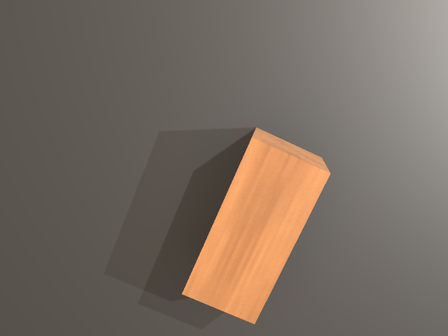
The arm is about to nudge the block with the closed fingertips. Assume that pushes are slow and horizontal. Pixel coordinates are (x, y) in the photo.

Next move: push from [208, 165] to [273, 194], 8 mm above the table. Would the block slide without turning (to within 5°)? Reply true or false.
false
